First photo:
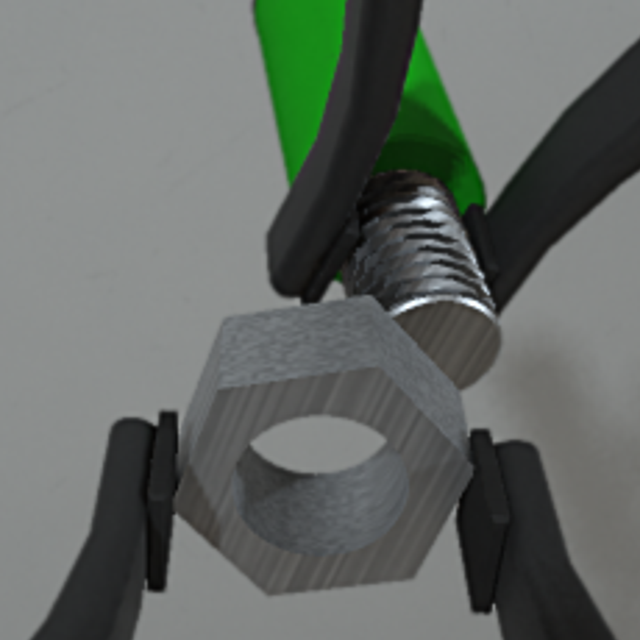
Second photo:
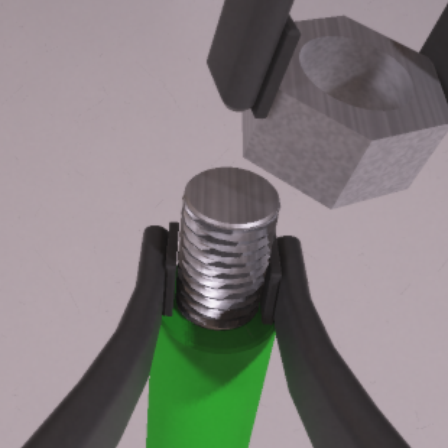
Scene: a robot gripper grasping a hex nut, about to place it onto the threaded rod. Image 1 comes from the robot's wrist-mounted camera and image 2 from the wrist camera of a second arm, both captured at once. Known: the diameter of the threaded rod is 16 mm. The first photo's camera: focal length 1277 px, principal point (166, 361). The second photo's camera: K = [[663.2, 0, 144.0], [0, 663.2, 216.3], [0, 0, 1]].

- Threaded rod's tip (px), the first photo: (433, 352)
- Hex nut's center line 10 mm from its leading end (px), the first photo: (318, 466)
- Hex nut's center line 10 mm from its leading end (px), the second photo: (346, 91)
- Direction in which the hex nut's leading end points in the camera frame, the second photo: [-0.18, 0.65, 0.74]

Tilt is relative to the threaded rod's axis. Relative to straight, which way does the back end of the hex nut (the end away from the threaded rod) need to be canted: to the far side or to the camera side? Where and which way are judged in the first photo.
Far side

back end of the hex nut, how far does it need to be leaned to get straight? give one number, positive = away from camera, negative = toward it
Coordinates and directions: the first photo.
+10.9°

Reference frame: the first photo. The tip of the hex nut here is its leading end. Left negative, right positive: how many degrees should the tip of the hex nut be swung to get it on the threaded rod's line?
-4.0°
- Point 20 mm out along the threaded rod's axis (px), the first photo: (473, 485)
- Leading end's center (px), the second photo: (320, 141)
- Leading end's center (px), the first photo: (316, 409)
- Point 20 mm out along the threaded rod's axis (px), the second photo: (247, 84)
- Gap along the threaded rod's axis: 8.0 mm
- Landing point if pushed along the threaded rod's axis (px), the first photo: (307, 358)
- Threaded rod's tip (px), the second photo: (232, 194)
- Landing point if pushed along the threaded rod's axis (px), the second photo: (311, 182)

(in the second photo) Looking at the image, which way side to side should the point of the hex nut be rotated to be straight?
Right

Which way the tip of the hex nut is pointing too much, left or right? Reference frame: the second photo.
It points too much to the left.

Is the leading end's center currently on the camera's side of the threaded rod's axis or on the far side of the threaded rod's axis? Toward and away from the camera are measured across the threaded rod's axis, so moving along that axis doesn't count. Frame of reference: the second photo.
Far side

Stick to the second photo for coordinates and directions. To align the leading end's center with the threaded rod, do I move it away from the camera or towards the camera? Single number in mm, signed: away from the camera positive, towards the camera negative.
-6.9
